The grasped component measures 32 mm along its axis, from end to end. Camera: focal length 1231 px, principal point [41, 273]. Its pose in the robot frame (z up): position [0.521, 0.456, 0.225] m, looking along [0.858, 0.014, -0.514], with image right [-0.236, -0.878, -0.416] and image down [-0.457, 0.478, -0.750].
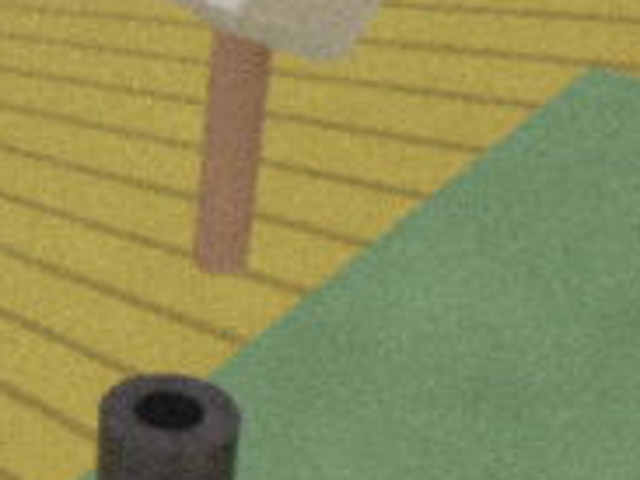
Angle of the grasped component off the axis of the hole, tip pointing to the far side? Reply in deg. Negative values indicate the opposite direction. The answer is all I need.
2
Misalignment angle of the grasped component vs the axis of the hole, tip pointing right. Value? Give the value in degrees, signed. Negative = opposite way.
-1
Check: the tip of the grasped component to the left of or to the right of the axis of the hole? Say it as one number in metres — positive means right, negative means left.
0.003
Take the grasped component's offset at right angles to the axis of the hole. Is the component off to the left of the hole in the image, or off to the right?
It's off to the right.
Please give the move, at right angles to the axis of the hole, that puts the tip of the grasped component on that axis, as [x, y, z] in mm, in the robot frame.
[-2.5, 3.9, 1.9]
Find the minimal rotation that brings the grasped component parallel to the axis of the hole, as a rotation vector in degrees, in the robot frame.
[0, 2, 1]
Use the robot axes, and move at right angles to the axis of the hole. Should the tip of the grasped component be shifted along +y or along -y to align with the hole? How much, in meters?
+y, 0.004 m
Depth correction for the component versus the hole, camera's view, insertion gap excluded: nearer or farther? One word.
nearer
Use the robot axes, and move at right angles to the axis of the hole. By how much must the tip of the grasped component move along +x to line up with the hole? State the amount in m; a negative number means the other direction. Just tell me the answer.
-0.003
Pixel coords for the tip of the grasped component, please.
[219, 263]
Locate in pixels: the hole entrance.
[169, 411]
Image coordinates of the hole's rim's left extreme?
[133, 408]
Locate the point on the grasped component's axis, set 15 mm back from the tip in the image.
[237, 83]
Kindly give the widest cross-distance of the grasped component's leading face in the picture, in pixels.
56 px
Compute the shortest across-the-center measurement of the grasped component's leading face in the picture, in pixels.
27 px
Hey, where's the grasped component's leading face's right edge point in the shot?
[247, 266]
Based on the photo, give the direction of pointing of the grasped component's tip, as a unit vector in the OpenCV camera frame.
[-0.02, 0.87, 0.50]
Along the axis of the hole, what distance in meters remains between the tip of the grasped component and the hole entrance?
0.012 m
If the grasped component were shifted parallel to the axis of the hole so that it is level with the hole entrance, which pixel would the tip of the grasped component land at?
[208, 387]
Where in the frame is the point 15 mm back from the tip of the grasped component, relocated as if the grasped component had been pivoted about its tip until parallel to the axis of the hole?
[234, 81]
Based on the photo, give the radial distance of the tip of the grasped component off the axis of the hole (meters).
0.005 m
